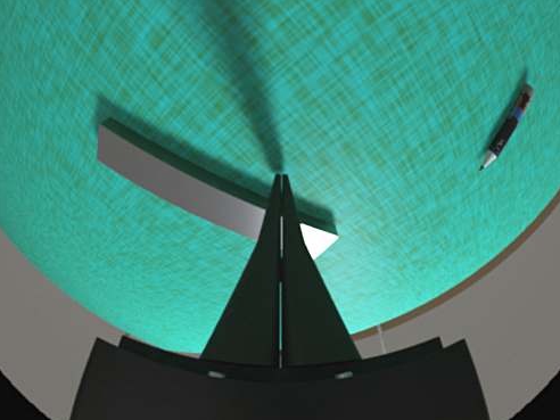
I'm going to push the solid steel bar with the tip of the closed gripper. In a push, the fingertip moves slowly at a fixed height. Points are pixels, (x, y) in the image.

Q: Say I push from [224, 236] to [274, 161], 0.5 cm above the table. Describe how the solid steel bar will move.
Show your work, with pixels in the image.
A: In the image, it goes mostly up.
The center of mass is at [213, 199].
The push's line passes right of the center of mass.
Pushing up, right of the center of mass, turns it counterclockwise.
Answer: It slides, and turns counterclockwise by about 40° (seen from above).
